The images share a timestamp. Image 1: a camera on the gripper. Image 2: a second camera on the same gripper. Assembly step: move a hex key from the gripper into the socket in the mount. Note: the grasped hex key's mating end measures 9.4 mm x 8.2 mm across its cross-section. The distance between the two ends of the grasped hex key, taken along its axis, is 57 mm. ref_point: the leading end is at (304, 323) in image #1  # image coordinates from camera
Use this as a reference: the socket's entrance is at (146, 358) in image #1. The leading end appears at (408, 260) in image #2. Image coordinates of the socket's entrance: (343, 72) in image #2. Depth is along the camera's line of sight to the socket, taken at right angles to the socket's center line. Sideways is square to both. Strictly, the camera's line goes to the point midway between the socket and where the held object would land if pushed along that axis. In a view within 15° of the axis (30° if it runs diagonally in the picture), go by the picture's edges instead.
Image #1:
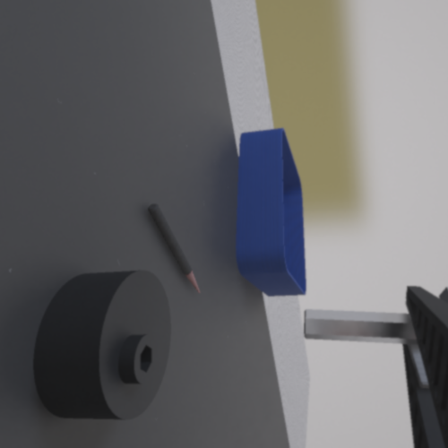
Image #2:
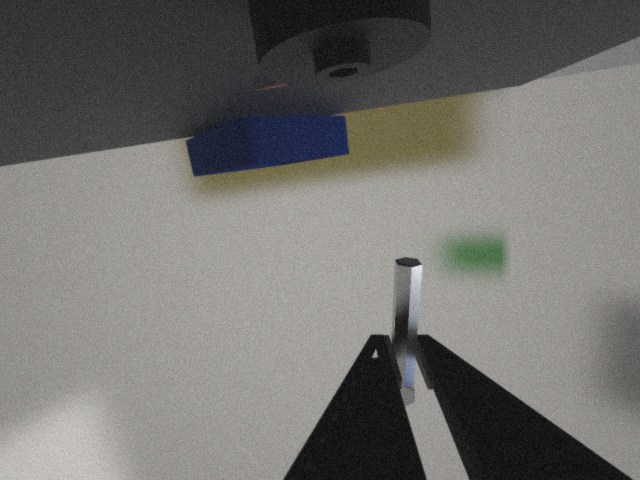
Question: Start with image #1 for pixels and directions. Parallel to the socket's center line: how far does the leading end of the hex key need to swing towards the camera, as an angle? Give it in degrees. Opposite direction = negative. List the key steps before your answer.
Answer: If it were straight, the hex key would be seen about 83° from end-on
It's seen about 88° from end-on
Its back end leans 88 - 83 = 5° further from the camera, so its leading end points nearer to the camera
Answer: -5
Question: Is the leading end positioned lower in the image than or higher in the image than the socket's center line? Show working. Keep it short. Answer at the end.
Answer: Leading end at (304, 323), socket at (146, 358)
Gap along the axis ≈ 61.6 mm
Pushed straight in, it lands at (134, 328)
Its miss has a component of 30.9 px toward the top of the picture
Scale that way ≈ 2.95 px/mm
Offset = 30.9 / 2.95 = 10.5 mm
Answer: higher
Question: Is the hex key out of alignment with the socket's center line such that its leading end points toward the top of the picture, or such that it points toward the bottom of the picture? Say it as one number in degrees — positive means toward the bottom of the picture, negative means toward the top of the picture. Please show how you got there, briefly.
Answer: Leading end at (304, 323)
30 mm back along its center line: (397, 328)
If it were straight, that would be at (398, 321)
The difference has a component of 6.5 px toward the bottom of the picture
At about 3.35 px/mm, that's 6.5 / 3.35 = 1.9 mm
Its back end leans asin(1.9 / 30) = 4° that way, so its leading end points toward the top of the picture
Answer: -4
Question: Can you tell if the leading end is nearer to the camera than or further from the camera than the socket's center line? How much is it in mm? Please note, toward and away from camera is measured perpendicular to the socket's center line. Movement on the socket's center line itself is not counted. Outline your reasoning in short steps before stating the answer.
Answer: Image #1: leading end at (304, 323), socket at (146, 358)
Image #2: leading end at (408, 260), socket at (343, 72)
Let g be the gap along the axis, d the offset away from image #1's camera, and s the offset downward in image #1
s ≈ -10.4 mm
In image #1 it looks 49.3 mm out along the axis: 0.88 g + 0.47 d + 0.02 s = 49.3
In image #2 it looks 15.0 mm across the axis (right is positive): -0.7 d - 0.71 s = 15.0
Solving: g = 62.1 mm, d = -10.9 mm
Answer: 10.9 mm nearer
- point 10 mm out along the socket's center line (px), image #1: (171, 358)
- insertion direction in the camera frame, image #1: [-0.98, 0.09, 0.19]
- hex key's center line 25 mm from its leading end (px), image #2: (404, 325)
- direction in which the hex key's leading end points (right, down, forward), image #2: [-0.03, -0.96, -0.28]
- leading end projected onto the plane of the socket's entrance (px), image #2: (393, 63)
